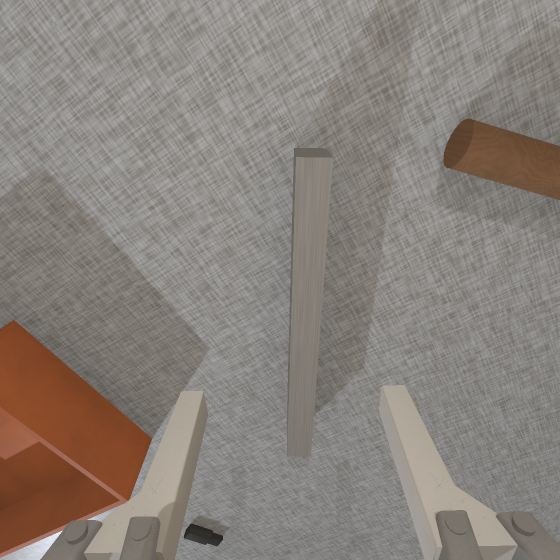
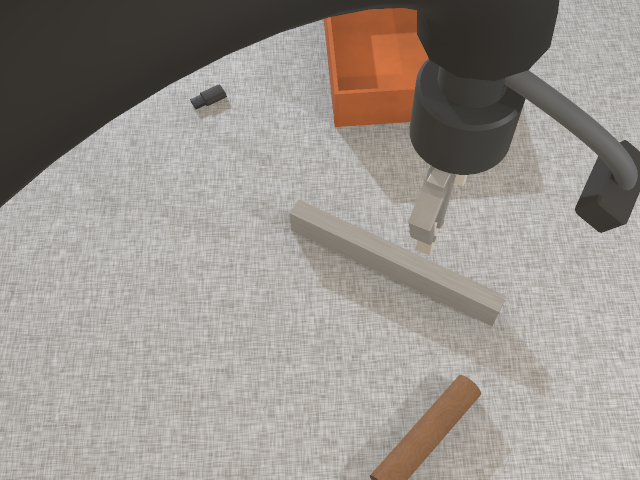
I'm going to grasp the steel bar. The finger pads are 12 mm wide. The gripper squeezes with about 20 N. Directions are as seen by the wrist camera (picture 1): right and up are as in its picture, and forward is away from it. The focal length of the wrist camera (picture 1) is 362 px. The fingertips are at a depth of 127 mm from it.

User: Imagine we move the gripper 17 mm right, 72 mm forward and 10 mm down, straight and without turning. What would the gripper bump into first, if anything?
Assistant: Nothing

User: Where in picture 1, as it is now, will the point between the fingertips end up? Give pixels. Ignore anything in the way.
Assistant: (319, 374)

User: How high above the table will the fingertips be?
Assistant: 46 mm
